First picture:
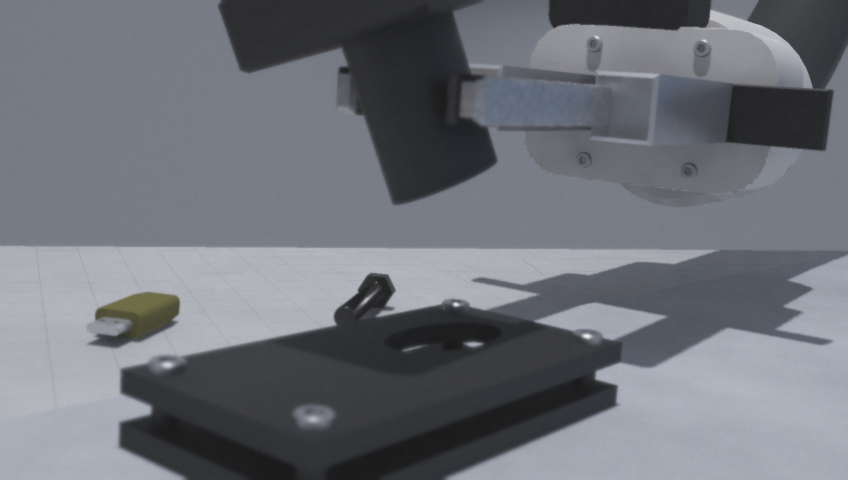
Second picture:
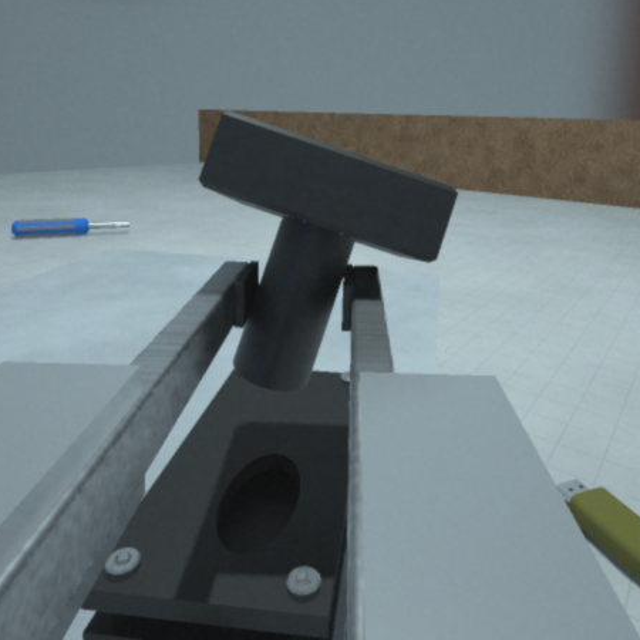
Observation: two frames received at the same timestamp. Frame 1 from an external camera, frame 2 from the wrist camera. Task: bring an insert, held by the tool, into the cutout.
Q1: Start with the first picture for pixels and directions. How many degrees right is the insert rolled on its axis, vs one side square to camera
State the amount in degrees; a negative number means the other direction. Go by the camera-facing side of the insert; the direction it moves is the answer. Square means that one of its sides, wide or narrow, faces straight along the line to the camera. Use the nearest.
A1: -34
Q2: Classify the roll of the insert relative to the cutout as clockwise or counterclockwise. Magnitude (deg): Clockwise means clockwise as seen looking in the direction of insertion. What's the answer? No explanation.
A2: counterclockwise, 5°
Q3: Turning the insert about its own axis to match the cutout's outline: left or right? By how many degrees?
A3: left, 5°
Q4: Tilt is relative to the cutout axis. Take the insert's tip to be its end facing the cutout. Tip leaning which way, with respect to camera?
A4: Away from the camera.
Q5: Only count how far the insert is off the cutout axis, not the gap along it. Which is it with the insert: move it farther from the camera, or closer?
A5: Move it closer to the camera, 1.5 mm.
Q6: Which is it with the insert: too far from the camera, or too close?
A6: Too far from the camera, 1.5 mm.
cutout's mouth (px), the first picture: [444, 336]
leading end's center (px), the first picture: [446, 181]
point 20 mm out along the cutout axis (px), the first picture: [452, 242]
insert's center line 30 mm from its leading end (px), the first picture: [402, 39]
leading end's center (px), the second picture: [272, 367]
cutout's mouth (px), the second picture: [260, 497]
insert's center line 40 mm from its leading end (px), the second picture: [329, 197]
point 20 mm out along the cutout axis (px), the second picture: [260, 418]
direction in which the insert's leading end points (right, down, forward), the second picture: [-0.32, 0.95, -0.07]
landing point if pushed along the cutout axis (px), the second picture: [271, 498]
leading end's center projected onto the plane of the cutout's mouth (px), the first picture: [435, 333]
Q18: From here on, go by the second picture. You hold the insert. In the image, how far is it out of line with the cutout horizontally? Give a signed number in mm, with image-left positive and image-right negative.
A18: -2.5 mm
